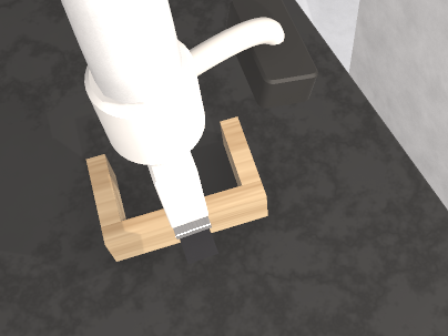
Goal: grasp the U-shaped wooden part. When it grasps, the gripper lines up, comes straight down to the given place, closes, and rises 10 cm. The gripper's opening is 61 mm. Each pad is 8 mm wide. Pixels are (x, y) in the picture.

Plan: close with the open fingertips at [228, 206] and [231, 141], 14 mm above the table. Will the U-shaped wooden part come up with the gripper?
No
